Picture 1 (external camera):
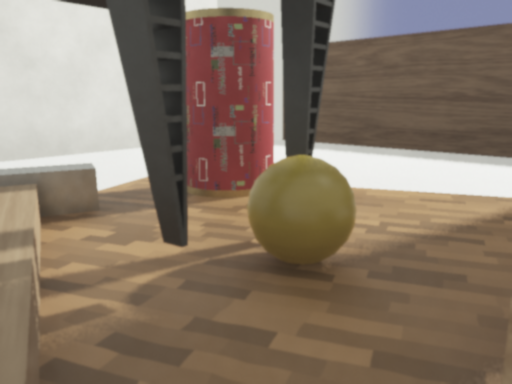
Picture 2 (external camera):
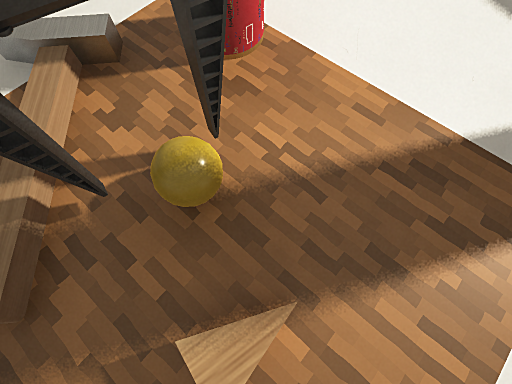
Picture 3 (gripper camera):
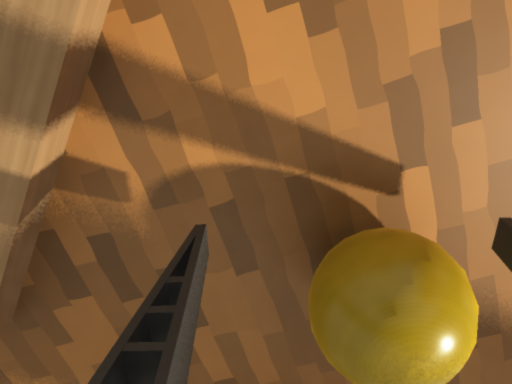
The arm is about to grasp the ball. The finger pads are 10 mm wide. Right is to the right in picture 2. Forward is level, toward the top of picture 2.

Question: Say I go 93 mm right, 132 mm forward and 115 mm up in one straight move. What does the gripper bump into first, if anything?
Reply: Nothing
